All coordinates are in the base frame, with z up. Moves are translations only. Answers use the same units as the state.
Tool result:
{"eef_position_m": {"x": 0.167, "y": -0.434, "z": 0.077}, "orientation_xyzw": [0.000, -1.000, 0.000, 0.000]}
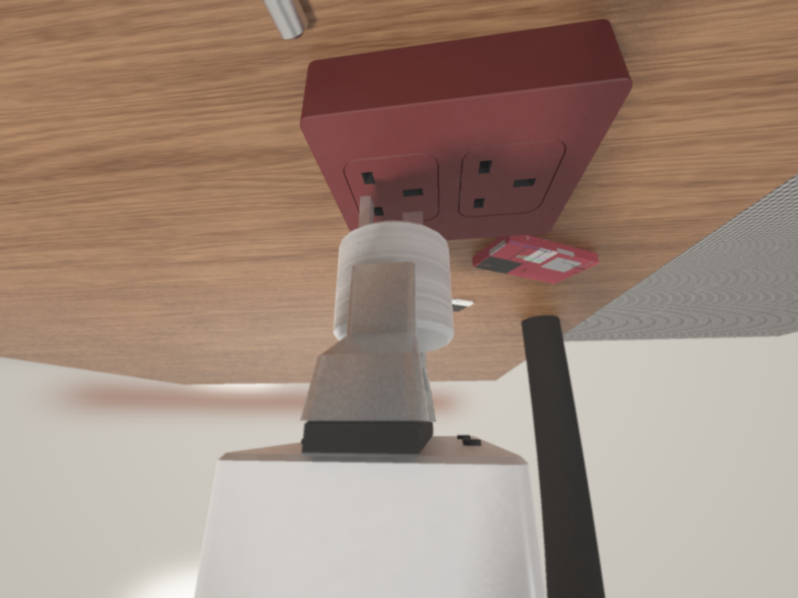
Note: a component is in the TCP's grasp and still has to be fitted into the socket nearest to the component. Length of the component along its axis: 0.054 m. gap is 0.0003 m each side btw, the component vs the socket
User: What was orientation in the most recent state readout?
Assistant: [0.000, -1.000, 0.000, 0.000]
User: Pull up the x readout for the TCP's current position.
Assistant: 0.167 m
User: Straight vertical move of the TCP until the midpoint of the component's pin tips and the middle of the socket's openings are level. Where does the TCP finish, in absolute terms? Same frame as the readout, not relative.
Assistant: {"x": 0.167, "y": -0.434, "z": 0.066}
